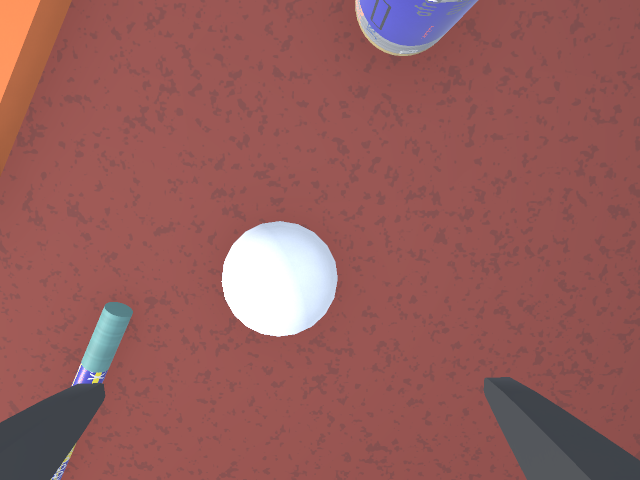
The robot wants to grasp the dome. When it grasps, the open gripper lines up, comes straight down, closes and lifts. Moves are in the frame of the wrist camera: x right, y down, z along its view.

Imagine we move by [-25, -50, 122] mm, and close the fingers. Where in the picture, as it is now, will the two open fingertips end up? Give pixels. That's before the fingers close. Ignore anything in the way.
[172, 220] and [351, 216]

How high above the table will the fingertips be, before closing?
15 mm

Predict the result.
The fingers miss it, and close on air.

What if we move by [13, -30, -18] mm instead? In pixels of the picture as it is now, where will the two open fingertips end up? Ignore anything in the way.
[119, 282] and [576, 273]

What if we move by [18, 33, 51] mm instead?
[219, 428] and [478, 425]

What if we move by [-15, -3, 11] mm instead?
[72, 365] and [415, 360]

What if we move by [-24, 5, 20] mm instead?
[59, 382] and [380, 377]

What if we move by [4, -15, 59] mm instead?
[190, 299] and [435, 295]

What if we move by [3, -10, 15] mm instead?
[140, 337] and [473, 332]

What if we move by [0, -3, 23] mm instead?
[142, 354] and [455, 349]
